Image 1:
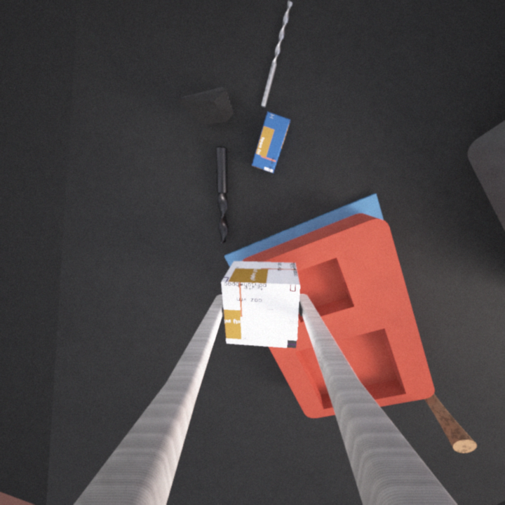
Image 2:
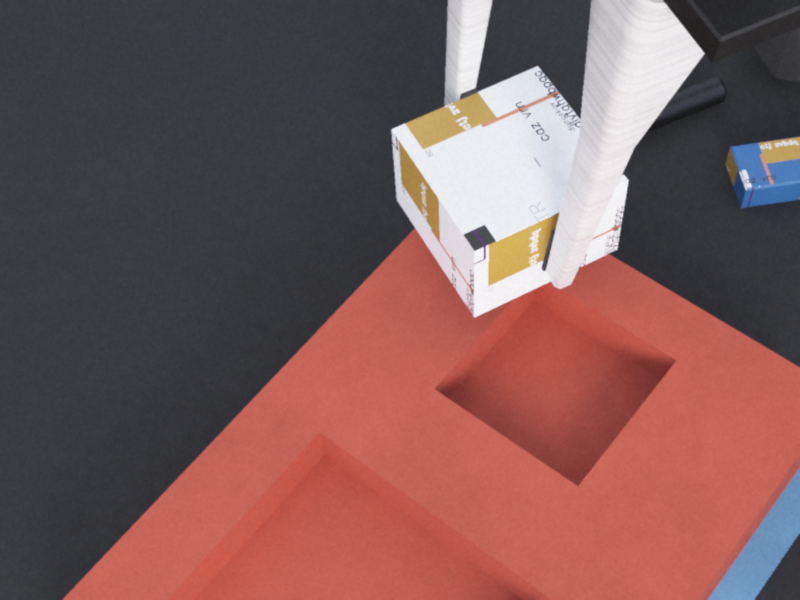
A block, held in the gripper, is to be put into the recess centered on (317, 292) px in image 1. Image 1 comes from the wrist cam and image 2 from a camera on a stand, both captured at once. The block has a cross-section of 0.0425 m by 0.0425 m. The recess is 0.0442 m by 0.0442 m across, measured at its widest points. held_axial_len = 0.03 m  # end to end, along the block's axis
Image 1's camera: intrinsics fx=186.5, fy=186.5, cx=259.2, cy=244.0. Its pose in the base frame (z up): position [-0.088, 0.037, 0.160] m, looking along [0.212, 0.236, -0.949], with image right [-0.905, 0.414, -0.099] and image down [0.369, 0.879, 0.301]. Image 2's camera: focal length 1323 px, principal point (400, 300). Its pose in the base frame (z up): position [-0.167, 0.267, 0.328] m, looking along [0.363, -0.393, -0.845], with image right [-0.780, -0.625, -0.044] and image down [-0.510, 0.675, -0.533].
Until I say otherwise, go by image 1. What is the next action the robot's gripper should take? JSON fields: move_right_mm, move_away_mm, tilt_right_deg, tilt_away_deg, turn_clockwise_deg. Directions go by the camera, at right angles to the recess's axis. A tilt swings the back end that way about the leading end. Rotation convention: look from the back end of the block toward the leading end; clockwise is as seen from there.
{"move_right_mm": 38.6, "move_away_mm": 13.4, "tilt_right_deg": 0, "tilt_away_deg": 0, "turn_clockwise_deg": -24}
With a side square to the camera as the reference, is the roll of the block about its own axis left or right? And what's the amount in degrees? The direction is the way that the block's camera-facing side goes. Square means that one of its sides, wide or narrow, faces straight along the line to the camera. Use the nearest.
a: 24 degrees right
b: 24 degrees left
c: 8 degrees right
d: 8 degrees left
d
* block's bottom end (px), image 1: (264, 289)
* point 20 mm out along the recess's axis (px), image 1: (323, 308)
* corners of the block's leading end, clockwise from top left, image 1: (233, 261), (295, 262), (293, 315), (236, 312)
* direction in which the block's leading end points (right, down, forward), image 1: [0.10, -0.30, 0.95]
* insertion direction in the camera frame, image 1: [0.10, -0.30, 0.95]
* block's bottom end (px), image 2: (505, 224)
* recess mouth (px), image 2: (555, 374)
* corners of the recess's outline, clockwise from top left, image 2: (535, 273), (676, 360), (578, 486), (434, 389)
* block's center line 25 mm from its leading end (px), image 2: (507, 165)
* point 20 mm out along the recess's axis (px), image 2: (560, 334)
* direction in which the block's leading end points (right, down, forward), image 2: [0.04, 0.54, 0.84]
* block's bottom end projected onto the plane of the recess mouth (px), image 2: (504, 249)
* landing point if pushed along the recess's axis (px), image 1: (265, 281)
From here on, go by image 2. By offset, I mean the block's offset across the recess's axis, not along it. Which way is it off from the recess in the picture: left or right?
Left
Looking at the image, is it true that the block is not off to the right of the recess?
Yes
